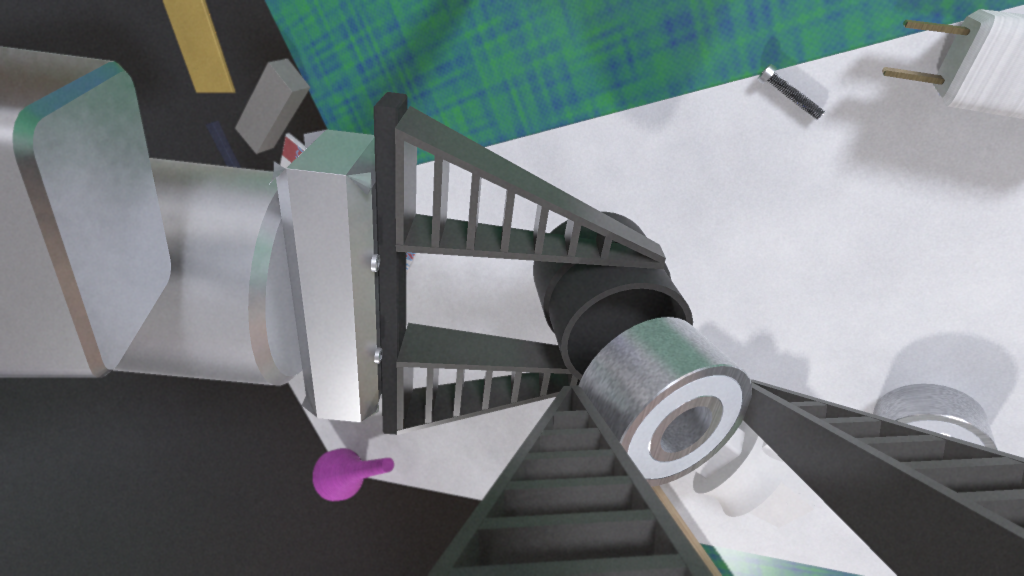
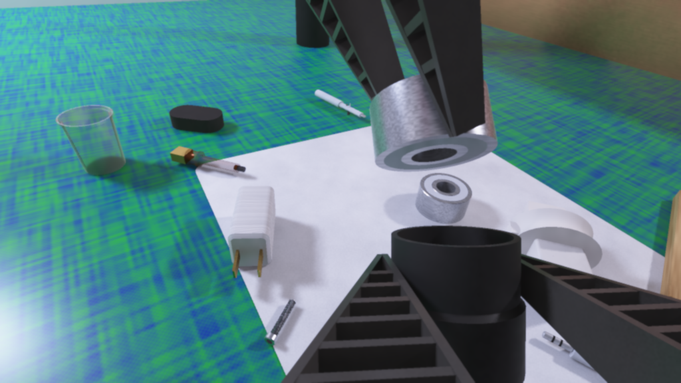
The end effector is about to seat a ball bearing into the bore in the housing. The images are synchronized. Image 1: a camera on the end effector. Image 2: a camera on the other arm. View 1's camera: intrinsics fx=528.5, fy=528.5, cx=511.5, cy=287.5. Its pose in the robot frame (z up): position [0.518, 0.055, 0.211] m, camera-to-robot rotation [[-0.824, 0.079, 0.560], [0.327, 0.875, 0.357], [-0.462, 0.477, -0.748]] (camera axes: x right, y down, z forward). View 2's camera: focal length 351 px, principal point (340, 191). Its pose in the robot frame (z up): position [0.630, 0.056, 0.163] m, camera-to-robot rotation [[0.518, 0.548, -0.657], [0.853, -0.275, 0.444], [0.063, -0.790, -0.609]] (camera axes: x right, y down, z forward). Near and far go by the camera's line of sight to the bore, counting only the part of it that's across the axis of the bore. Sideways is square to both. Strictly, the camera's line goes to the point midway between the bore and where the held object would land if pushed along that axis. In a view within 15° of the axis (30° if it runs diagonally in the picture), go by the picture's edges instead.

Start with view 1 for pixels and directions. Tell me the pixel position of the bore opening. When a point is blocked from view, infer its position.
(627, 339)
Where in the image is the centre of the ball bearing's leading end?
(640, 378)
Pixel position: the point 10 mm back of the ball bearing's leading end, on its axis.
(664, 405)
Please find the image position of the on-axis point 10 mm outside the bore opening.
(638, 361)
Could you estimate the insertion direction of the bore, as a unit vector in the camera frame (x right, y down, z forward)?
[-0.13, -0.56, 0.82]
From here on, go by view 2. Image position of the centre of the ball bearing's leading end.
(433, 155)
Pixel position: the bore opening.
(452, 234)
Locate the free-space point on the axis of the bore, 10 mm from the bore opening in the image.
(452, 204)
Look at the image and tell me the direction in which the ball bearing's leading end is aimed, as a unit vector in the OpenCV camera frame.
[0.08, 0.98, -0.21]
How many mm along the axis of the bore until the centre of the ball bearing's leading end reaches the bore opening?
26 mm
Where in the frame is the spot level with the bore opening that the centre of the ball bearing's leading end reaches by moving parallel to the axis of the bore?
(434, 239)
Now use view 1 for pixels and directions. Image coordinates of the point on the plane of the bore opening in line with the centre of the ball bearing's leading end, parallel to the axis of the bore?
(610, 315)
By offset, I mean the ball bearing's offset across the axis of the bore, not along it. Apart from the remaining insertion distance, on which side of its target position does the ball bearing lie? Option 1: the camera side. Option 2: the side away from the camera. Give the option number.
1
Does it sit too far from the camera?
No.
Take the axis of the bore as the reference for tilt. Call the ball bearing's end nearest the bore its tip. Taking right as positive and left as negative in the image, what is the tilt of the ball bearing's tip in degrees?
-14.1°
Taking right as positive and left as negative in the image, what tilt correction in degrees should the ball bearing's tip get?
14.1°
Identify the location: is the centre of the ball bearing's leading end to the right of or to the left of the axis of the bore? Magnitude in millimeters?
1 mm left
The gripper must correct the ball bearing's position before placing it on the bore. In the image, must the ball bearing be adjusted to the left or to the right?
To the right
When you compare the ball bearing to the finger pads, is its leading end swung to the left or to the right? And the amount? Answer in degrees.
18.4° left
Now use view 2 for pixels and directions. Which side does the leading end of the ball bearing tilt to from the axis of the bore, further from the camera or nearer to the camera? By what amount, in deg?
13.3° nearer
